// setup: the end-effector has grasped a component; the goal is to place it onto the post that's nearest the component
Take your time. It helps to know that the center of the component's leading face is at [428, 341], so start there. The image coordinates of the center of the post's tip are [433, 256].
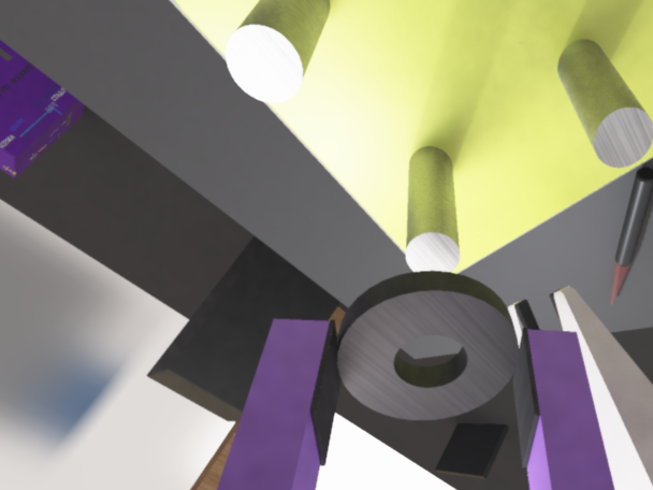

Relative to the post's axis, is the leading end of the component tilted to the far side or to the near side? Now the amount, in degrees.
0 deg
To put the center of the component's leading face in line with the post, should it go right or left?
Right
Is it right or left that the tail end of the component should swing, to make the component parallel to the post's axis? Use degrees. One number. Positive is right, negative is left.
-4
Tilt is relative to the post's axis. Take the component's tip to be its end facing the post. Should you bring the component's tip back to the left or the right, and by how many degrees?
The right, 4°
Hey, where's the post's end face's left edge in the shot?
[405, 255]
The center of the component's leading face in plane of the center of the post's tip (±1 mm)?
No
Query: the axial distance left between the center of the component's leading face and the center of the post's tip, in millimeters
43
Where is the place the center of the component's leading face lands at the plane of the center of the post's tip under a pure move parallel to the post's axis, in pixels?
[427, 253]
